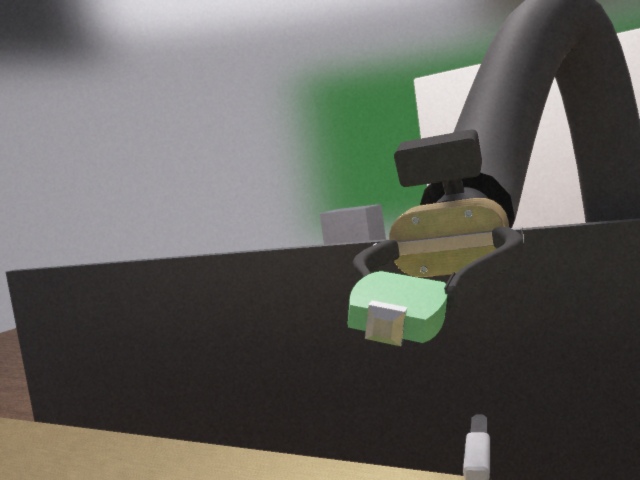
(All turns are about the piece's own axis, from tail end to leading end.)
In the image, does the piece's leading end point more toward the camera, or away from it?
Toward
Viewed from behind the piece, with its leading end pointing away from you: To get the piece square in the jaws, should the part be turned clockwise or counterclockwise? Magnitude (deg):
16 degrees clockwise
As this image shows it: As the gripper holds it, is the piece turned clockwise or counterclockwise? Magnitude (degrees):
16 degrees clockwise
